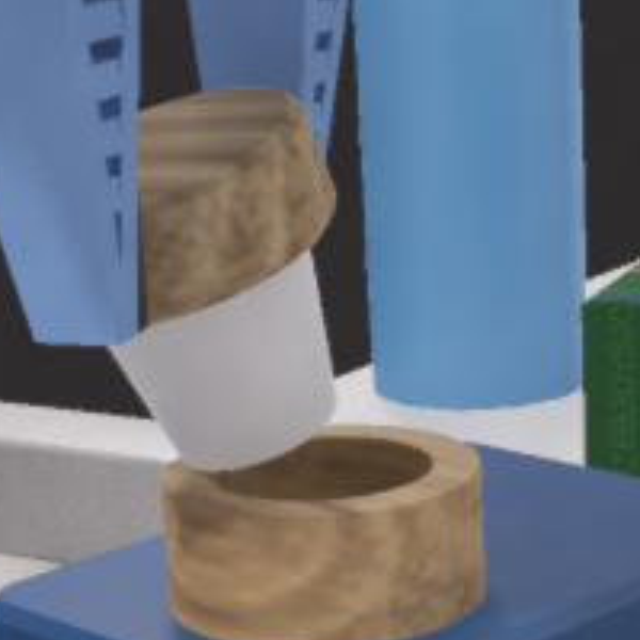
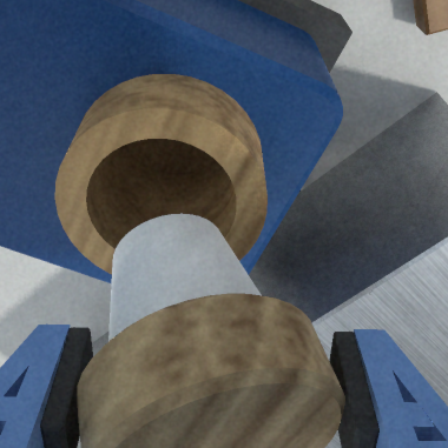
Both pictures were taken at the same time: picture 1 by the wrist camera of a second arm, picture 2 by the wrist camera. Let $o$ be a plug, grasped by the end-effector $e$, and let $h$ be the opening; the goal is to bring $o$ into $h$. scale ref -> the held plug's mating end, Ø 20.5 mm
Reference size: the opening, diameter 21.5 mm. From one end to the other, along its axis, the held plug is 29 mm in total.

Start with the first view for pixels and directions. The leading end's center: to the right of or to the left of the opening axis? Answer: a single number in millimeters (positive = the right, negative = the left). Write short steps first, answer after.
Leading end at (258, 426), opening at (320, 467)
Gap along the axis ≈ 4.1 mm
Pushed straight in, it lands at (261, 467)
Its miss has a component of 59.2 px to the left
Scale that way ≈ 10.55 px/mm
Offset = 59.2 / 10.55 = 5.6 mm
=> -5.6
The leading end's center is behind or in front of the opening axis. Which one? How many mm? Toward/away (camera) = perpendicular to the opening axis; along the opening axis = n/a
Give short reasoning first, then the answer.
The first view: leading end at (258, 426), opening at (320, 467)
The second view: leading end at (169, 254), opening at (161, 205)
Let g be the gap along the axis, d the offset away from the first view's camera, and s the offset to the right in the first view
s ≈ -5.6 mm
In the first view it looks 4.2 mm out along the axis: 0.96 g + 0.28 d = 4.2
In the second view it looks 2.1 mm across the axis (right is positive): -0.83 d - 0.56 s = 2.1
Solving: g = 4.0 mm, d = 1.2 mm
=> Behind, 1.2 mm
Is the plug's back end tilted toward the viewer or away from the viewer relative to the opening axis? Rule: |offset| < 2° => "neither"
Toward
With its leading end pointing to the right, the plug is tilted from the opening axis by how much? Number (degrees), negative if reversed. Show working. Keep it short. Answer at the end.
Leading end at (258, 426)
20 mm back along its center line: (184, 239)
If it were straight, that would be at (245, 217)
The difference has a component of 61.3 px to the left
At about 10.93 px/mm, that's 61.3 / 10.93 = 5.6 mm
Its back end leans asin(5.6 / 20) = 16° that way, so its leading end points to the right
=> 16
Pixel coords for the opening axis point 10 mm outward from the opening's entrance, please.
(314, 364)
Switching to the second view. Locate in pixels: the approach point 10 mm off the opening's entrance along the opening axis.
(154, 248)
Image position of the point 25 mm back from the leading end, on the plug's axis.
(214, 421)
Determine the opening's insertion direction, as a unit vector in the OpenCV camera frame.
[0.00, -0.48, 0.88]
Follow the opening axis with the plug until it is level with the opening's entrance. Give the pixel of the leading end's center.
(171, 237)
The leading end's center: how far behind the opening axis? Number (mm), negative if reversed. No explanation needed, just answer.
5.4
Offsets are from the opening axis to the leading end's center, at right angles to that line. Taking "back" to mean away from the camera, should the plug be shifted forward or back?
forward
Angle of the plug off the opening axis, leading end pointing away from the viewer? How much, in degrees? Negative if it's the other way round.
-9
